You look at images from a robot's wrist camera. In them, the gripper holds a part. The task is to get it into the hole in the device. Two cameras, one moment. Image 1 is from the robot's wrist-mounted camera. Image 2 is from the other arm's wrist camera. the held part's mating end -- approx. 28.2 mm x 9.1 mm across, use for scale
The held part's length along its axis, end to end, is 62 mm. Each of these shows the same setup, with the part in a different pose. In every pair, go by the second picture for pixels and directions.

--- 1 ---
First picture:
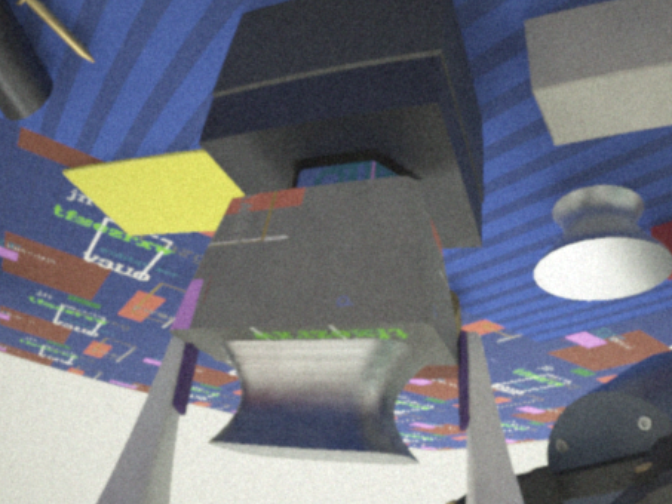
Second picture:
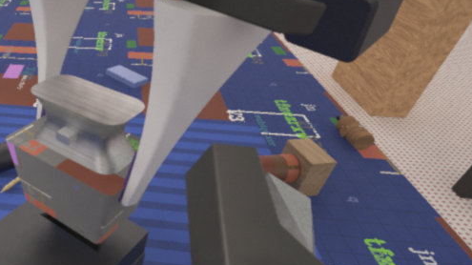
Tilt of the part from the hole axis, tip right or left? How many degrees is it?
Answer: 0°
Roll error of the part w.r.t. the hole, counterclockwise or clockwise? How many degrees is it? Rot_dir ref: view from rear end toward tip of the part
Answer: 0°
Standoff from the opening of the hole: 1.7 mm

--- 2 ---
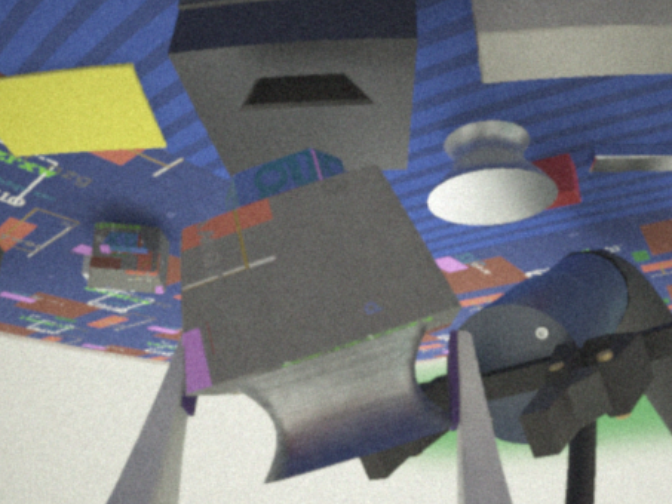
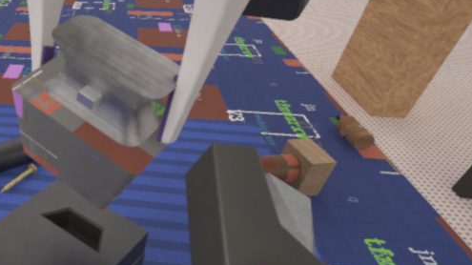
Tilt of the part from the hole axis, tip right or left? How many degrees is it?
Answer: Left, 10°
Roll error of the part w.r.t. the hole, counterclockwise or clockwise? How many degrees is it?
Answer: Counterclockwise, 3°
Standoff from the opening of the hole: 23.2 mm

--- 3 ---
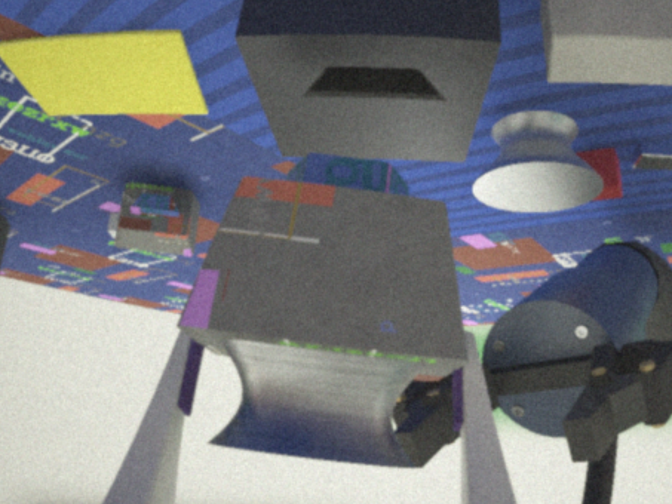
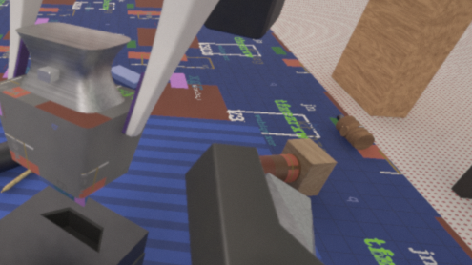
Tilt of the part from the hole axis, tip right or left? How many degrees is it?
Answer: Right, 1°
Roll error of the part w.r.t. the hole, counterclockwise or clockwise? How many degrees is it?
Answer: Clockwise, 5°
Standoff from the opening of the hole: 20.8 mm

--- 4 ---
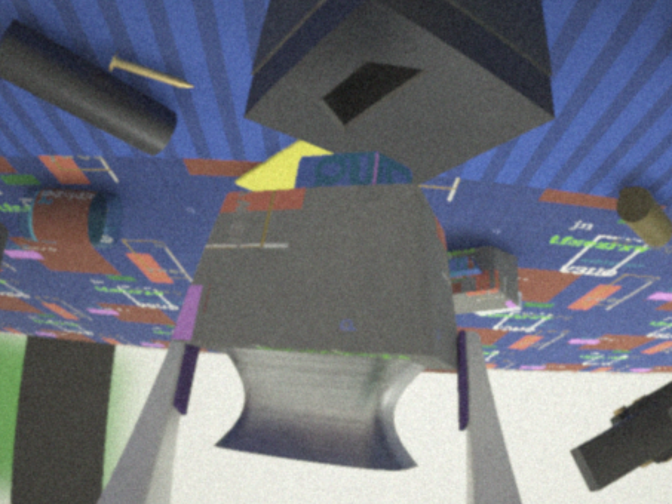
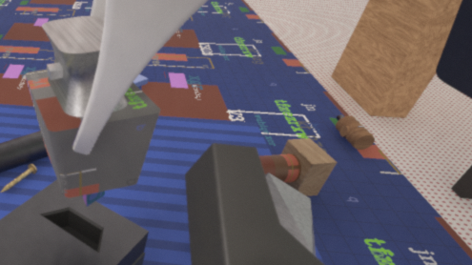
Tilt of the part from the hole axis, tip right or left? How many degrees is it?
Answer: Right, 5°
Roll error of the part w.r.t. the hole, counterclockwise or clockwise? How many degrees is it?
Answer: Clockwise, 36°
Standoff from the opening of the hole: 22.1 mm

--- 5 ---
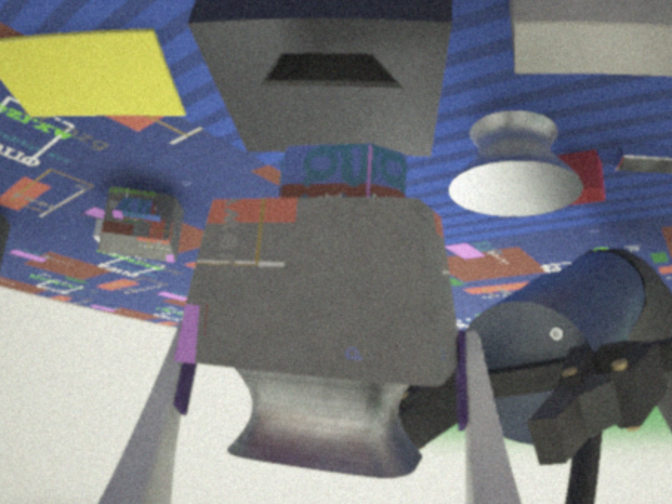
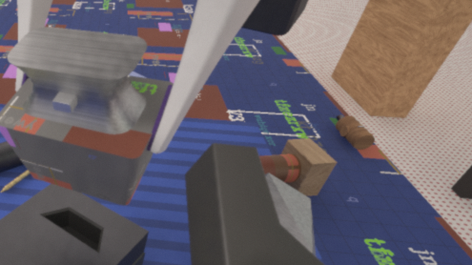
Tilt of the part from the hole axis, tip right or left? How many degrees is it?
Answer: Right, 9°
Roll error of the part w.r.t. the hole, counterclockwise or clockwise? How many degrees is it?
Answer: Counterclockwise, 13°
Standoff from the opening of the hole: 23.7 mm

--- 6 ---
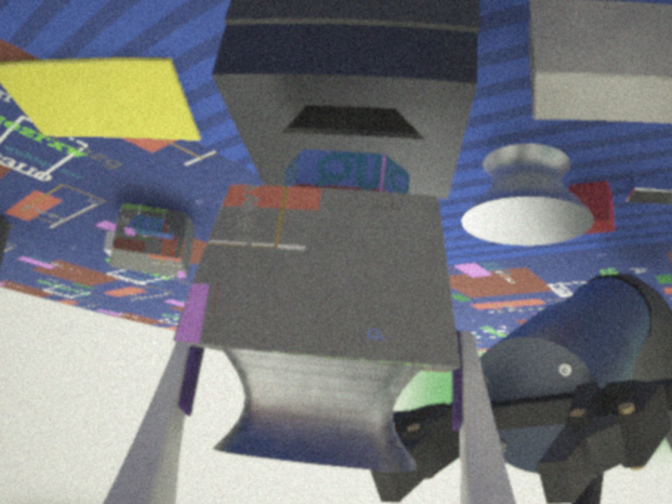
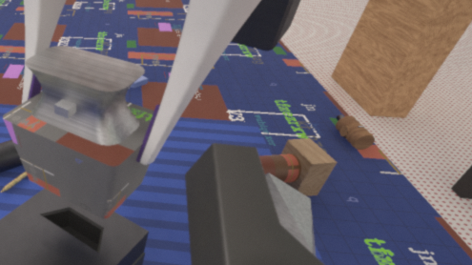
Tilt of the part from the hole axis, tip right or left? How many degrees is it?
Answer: Right, 3°
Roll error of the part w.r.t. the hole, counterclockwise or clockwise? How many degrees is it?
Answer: Counterclockwise, 2°
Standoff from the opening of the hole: 12.4 mm
